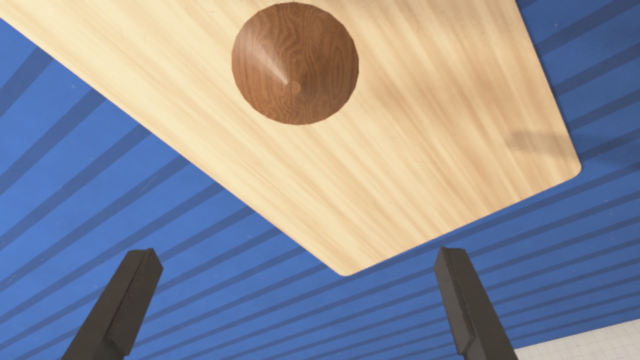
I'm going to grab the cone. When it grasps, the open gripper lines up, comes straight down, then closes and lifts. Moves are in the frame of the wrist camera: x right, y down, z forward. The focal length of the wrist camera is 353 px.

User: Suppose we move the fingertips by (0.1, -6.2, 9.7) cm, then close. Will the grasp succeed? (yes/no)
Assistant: no

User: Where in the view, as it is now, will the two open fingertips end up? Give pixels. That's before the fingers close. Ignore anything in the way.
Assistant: (228, 128) and (387, 126)

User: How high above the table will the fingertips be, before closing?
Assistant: 0.8 cm
